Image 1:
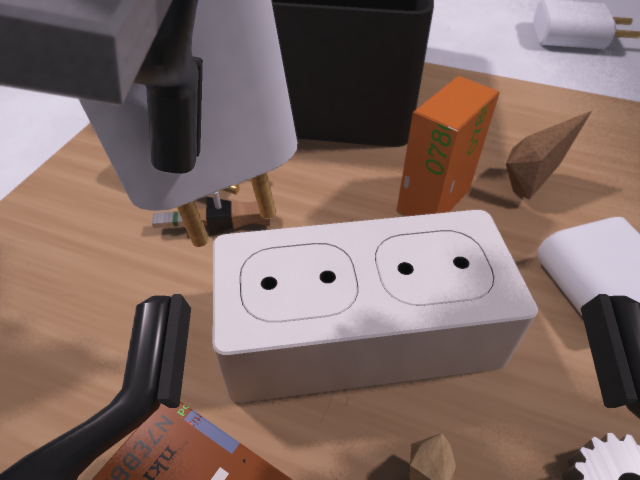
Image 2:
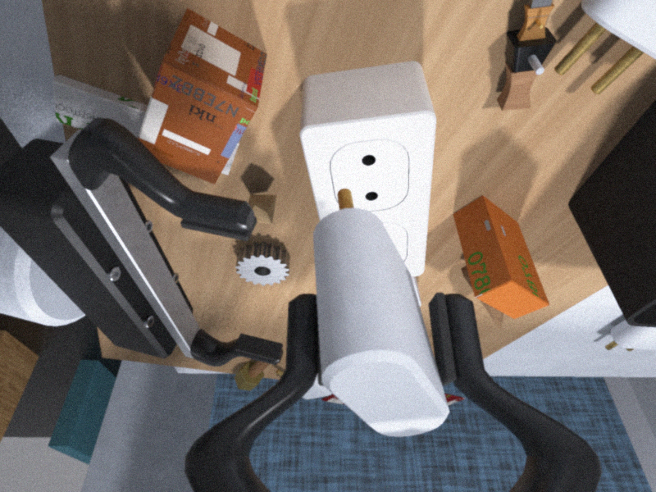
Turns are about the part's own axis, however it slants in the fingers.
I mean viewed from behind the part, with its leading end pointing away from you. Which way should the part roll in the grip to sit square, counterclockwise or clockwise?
clockwise
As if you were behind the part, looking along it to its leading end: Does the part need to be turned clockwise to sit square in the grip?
yes
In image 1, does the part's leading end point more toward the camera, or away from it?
away
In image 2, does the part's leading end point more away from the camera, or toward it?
away
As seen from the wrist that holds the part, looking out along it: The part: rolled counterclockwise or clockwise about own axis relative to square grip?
counterclockwise
